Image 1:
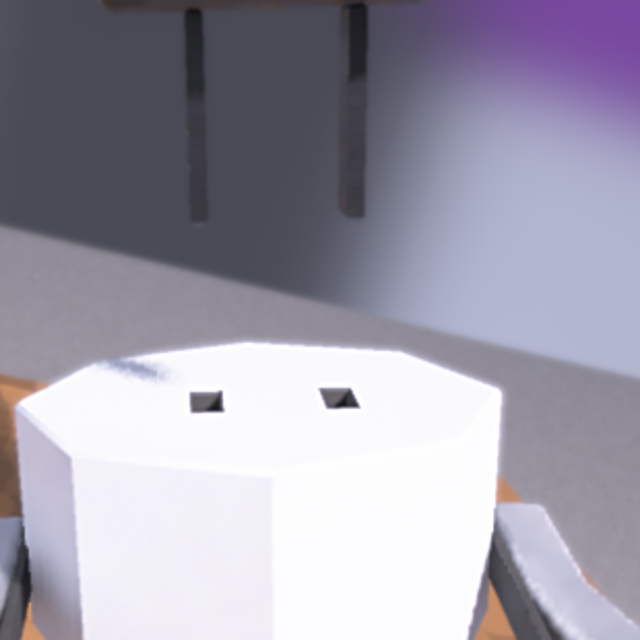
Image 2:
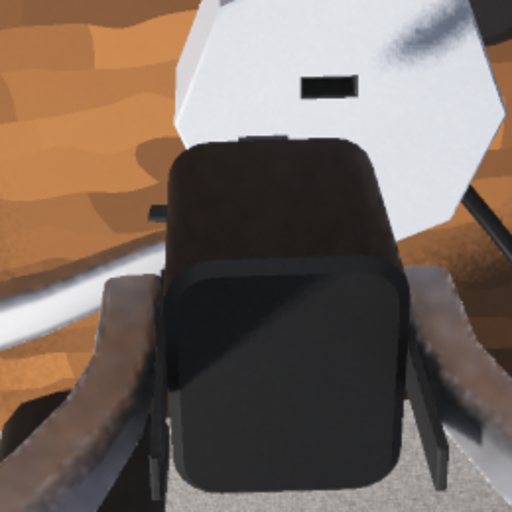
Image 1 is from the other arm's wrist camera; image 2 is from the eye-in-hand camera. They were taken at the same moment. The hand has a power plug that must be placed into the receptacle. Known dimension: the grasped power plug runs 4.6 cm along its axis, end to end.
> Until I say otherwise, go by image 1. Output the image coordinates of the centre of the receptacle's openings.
(272, 399)
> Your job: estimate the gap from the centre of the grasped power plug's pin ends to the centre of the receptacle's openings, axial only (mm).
18.2 mm
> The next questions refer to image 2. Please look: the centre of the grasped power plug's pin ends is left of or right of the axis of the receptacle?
Left
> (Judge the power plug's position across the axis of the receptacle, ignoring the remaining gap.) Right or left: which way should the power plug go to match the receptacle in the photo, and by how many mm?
Right, 9.9 mm
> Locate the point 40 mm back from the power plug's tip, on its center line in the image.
(283, 354)
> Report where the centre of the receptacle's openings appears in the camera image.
(328, 129)
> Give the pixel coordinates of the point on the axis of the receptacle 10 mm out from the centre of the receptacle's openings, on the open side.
(335, 158)
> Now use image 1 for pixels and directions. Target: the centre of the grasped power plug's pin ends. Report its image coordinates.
(274, 219)
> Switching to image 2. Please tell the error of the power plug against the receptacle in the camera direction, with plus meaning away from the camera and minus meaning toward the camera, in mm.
-1.9 mm
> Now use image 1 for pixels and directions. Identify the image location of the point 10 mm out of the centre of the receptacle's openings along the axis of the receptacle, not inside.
(272, 295)
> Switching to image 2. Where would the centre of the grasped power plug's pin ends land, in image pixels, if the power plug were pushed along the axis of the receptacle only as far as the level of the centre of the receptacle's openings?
(257, 129)
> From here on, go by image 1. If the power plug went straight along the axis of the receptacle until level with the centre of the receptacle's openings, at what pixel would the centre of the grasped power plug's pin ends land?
(276, 429)
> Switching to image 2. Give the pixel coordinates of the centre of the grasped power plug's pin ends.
(263, 185)
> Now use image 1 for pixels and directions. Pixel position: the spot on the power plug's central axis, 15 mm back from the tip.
(273, 26)
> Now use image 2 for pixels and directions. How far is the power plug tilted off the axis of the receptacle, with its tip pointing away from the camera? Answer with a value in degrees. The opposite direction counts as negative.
0
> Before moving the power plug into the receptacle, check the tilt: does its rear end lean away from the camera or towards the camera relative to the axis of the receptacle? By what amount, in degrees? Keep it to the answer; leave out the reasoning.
0 deg
